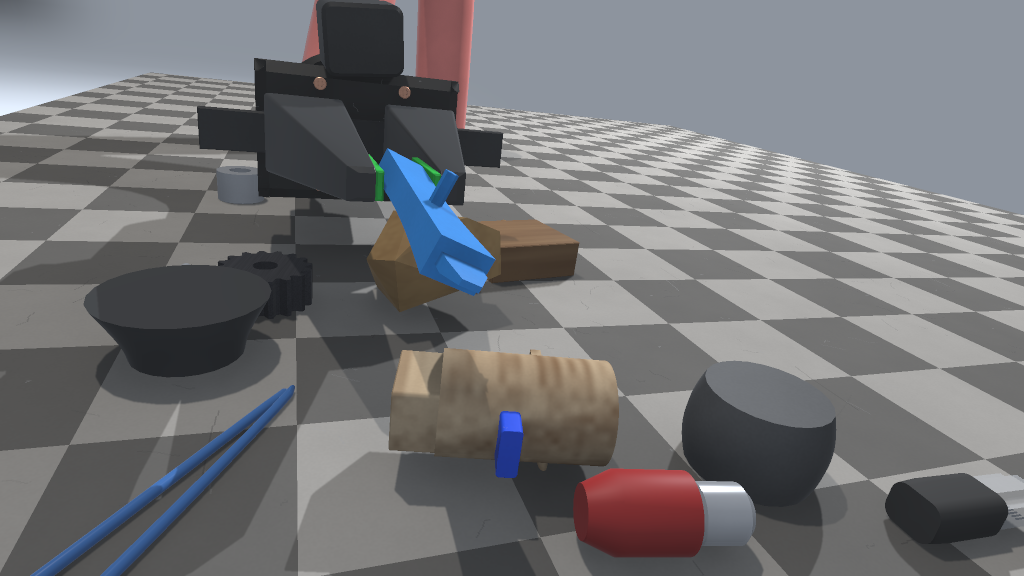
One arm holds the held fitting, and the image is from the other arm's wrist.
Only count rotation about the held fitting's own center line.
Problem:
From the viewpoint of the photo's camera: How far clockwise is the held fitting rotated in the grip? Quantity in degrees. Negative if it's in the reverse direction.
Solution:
24
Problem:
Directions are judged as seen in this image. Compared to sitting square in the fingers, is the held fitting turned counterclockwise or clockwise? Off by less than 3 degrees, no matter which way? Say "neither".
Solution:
Clockwise
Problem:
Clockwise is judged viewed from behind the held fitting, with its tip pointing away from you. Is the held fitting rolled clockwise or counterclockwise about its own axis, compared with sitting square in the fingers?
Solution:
Counterclockwise
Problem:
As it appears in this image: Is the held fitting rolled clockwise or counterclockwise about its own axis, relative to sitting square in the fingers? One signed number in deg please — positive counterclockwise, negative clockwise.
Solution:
-24
